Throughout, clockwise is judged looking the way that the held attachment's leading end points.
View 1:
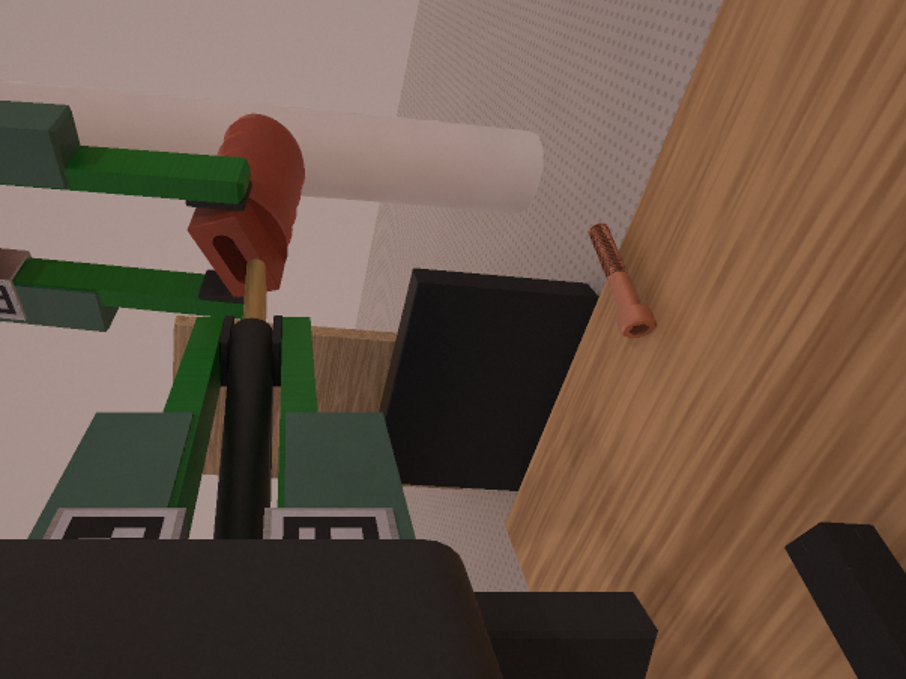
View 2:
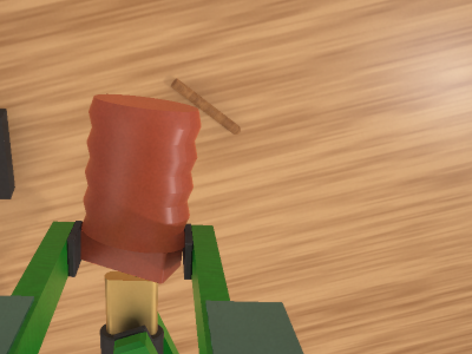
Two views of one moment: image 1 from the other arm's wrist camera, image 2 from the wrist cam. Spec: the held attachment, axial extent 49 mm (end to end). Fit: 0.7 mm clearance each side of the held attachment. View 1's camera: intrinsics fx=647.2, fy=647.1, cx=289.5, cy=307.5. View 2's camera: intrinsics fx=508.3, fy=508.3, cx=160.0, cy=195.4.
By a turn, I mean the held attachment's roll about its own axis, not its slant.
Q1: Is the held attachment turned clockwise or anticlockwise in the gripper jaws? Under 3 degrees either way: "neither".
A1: Clockwise

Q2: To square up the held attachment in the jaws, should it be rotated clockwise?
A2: No
